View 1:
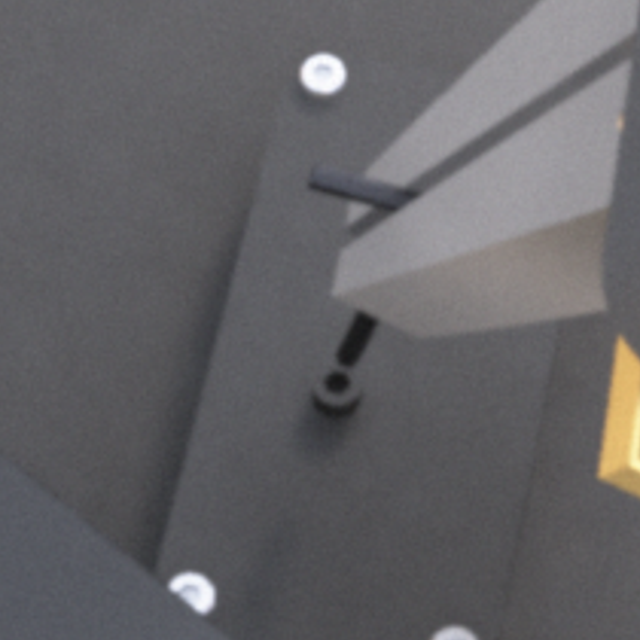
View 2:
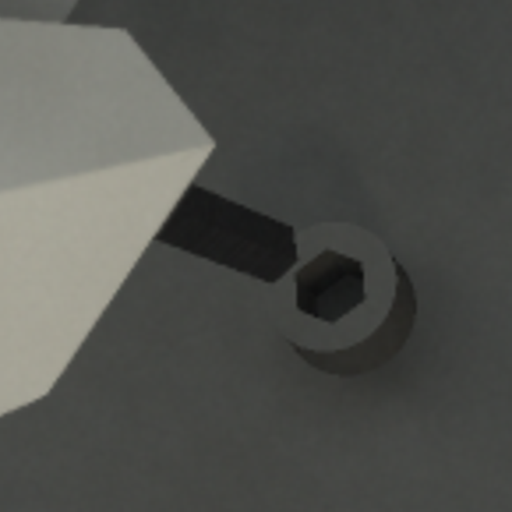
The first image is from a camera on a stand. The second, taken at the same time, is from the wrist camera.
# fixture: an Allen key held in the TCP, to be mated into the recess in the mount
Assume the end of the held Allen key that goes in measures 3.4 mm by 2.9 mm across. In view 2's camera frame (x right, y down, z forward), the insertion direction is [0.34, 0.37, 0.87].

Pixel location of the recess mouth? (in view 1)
(337, 382)

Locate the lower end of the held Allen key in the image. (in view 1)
(346, 358)

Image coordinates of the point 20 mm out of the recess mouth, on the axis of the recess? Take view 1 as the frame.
(340, 313)

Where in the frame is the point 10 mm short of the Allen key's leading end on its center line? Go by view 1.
(363, 325)

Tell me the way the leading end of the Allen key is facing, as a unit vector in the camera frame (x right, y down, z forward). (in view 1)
[-0.24, 0.54, 0.81]

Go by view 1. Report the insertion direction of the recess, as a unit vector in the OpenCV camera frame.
[-0.03, 0.55, 0.83]

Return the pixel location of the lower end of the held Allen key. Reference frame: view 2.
(270, 251)

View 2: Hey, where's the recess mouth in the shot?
(329, 286)

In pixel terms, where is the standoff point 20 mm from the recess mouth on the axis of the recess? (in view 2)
(214, 144)

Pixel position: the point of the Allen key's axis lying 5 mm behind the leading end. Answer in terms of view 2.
(226, 233)

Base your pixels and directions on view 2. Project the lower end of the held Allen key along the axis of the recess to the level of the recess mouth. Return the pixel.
(311, 300)

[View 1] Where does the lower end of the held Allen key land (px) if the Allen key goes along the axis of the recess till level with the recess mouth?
(345, 384)

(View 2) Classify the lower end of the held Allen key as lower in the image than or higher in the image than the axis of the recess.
Lower

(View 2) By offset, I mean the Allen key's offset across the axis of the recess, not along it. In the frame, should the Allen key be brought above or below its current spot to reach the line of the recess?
Above

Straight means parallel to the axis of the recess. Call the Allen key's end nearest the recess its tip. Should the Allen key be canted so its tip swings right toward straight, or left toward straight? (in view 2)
Left

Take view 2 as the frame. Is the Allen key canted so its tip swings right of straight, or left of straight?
Right

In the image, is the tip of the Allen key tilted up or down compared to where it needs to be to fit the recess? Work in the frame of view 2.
up

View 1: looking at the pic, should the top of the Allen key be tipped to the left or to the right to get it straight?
left

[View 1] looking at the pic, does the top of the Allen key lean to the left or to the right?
right
